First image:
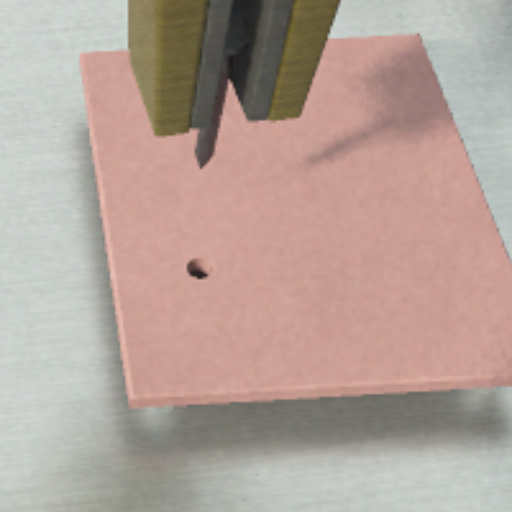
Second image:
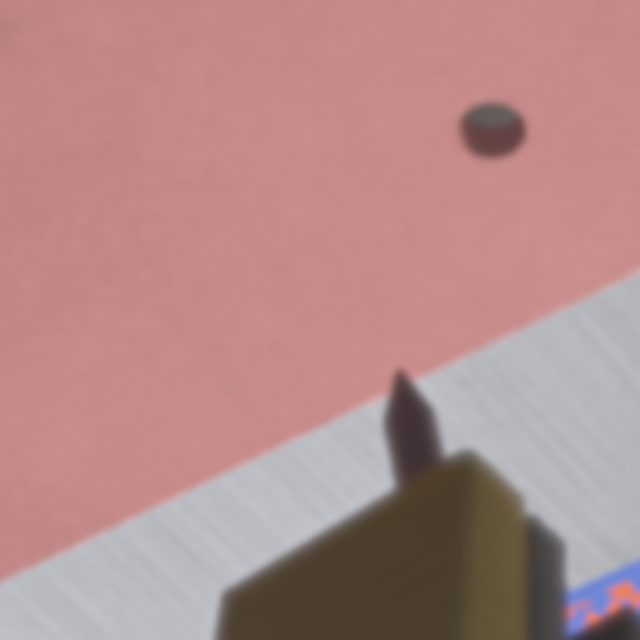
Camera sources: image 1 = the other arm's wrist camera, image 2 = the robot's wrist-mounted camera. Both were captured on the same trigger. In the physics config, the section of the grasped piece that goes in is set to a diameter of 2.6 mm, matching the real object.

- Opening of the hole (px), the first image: (199, 268)
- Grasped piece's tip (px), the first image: (201, 167)
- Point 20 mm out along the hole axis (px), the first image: (216, 175)
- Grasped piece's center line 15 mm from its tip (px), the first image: (213, 102)
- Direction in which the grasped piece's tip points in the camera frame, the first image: [0.05, 0.50, 0.86]
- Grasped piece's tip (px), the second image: (399, 372)
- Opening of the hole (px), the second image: (491, 130)
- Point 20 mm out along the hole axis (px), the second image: (493, 383)
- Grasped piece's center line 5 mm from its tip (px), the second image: (412, 435)
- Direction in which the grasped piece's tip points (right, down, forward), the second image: [-0.16, -0.61, 0.78]
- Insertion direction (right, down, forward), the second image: [-0.01, -0.66, 0.75]
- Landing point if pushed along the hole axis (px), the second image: (405, 185)
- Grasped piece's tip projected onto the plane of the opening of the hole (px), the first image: (189, 237)

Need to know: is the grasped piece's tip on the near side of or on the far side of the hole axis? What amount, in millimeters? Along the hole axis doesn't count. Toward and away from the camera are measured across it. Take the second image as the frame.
Far side, 3.5 mm

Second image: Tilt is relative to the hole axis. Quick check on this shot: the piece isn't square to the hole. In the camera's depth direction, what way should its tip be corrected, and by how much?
Toward the camera, 3.3°

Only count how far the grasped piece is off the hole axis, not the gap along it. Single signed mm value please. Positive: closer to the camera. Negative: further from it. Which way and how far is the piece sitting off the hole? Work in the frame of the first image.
-5.2

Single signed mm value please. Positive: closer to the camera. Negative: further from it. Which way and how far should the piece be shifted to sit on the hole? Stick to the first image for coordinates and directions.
5.2
